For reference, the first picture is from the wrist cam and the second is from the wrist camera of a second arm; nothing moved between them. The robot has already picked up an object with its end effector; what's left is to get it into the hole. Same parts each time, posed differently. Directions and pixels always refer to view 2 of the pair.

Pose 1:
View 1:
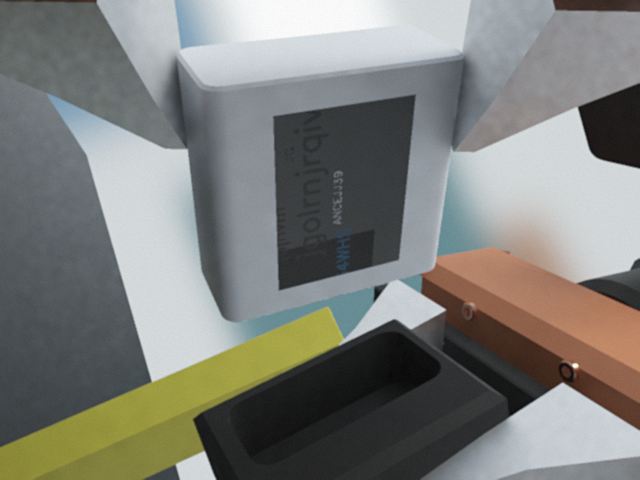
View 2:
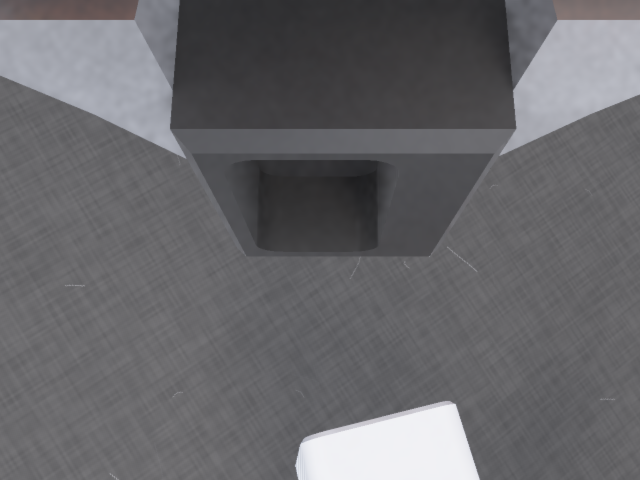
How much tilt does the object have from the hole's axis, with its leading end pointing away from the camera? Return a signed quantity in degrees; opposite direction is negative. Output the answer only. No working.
7
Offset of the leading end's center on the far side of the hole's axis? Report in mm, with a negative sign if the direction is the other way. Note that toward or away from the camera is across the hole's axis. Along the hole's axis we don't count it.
-0.5
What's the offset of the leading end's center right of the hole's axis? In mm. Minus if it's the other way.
6.7
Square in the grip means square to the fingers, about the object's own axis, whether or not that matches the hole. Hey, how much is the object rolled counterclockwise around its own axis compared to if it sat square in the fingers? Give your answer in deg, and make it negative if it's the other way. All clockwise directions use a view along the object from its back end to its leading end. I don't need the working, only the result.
23
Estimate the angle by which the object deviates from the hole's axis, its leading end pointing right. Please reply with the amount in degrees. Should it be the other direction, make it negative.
-14
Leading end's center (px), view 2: [360, 436]
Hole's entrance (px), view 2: [315, 216]
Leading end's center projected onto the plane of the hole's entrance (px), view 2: [358, 214]
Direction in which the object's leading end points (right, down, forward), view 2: [-0.24, -0.89, 0.38]

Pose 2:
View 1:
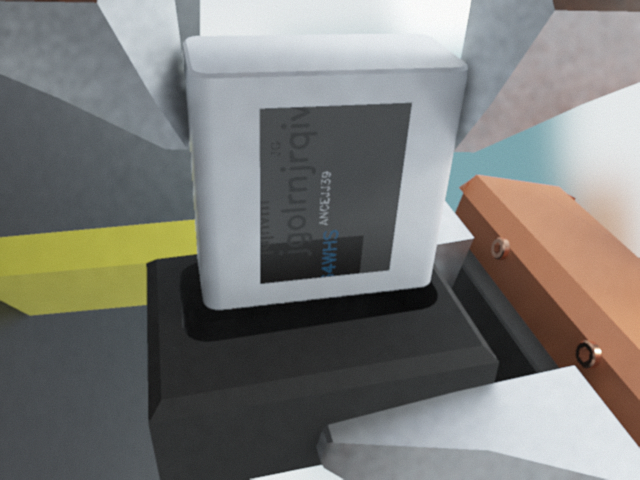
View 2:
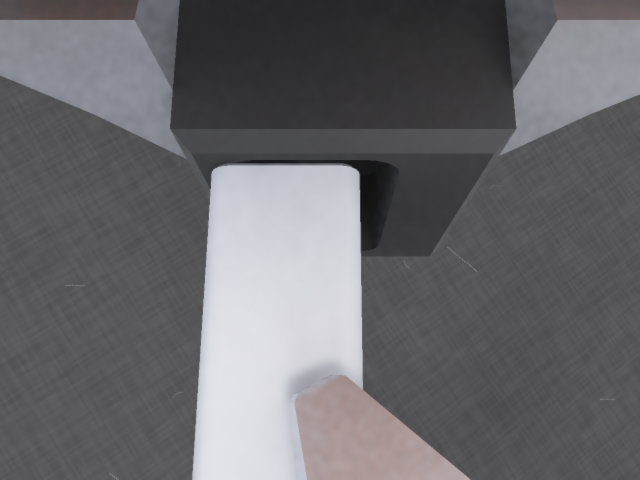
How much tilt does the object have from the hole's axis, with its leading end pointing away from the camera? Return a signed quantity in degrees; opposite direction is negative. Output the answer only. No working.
2
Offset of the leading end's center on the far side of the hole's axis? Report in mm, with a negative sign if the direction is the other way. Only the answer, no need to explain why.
-1.7
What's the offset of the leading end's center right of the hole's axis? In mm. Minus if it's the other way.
-3.3
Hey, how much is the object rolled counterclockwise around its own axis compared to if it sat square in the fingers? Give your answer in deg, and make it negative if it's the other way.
13
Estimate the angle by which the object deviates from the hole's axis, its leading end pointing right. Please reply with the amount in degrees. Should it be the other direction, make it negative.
0
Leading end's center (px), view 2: [293, 218]
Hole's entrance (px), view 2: [315, 216]
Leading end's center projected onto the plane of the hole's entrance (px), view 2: [294, 212]
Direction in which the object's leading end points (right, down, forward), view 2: [0.00, -0.95, 0.31]

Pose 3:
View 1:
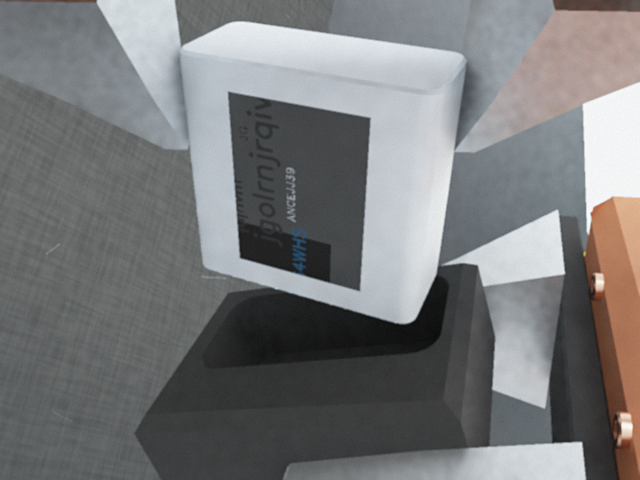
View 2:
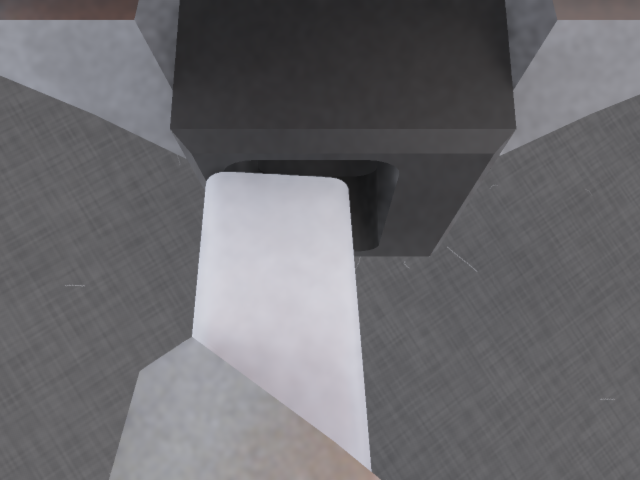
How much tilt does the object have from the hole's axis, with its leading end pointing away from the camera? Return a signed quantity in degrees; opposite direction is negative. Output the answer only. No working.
20
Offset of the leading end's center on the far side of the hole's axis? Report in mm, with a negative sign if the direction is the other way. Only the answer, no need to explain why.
0.8
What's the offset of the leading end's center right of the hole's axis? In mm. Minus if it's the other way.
-6.9
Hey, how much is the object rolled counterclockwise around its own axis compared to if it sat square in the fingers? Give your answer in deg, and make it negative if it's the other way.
-24
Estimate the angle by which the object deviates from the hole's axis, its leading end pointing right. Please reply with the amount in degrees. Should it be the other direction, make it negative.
-1
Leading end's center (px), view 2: [270, 260]
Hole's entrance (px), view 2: [315, 216]
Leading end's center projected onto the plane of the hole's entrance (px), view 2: [271, 216]
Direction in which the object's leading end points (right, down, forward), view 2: [-0.05, -0.81, 0.59]

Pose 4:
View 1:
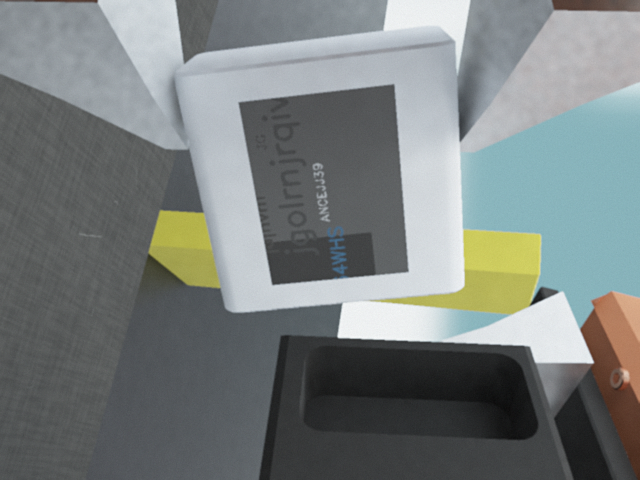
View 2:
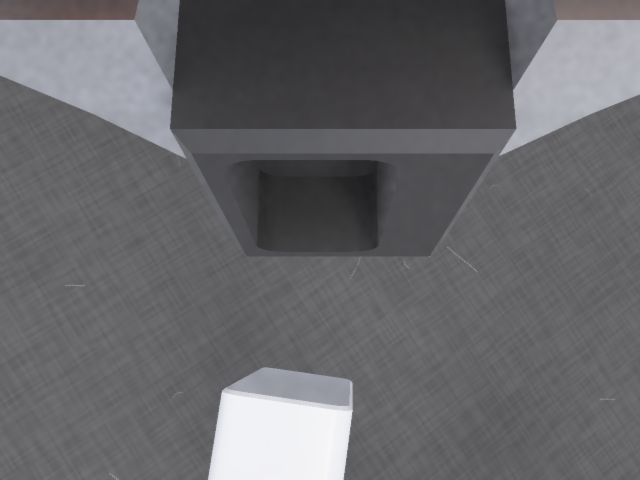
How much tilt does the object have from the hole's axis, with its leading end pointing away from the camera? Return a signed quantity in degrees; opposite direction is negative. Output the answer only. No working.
-9
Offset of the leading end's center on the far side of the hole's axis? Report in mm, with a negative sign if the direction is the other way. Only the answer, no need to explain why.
15.4
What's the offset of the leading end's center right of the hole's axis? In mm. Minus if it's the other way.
-2.4
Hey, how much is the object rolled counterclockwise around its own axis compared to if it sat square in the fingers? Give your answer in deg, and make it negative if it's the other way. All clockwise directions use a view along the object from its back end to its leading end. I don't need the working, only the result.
-3
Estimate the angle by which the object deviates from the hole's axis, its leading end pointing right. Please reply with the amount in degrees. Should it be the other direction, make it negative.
8
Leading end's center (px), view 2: [298, 383]
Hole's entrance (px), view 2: [315, 216]
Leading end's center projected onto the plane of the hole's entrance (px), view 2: [300, 241]
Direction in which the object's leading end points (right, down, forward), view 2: [0.14, -0.98, 0.13]
